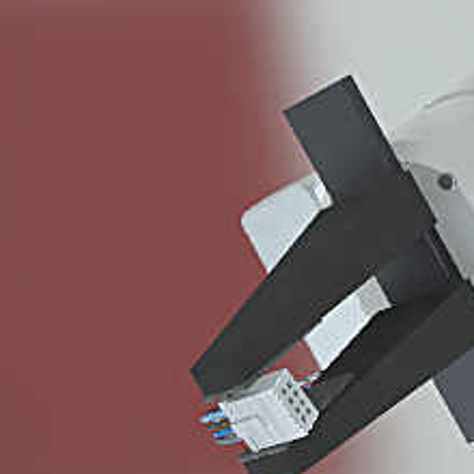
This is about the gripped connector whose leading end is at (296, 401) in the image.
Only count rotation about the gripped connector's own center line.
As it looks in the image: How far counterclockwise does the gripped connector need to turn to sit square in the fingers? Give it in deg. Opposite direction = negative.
-9
